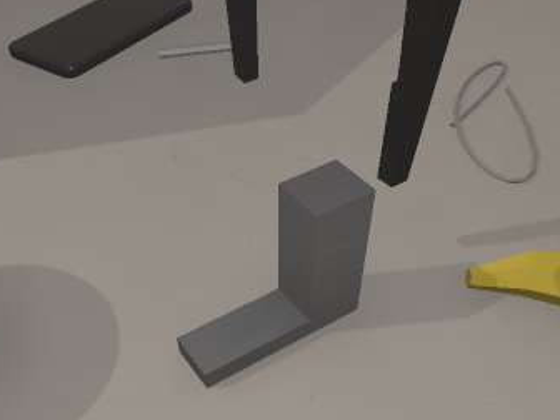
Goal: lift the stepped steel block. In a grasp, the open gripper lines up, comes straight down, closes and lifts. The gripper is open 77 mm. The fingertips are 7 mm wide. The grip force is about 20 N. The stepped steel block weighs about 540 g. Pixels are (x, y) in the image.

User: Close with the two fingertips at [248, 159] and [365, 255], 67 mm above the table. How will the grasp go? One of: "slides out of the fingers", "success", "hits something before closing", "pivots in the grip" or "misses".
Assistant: success
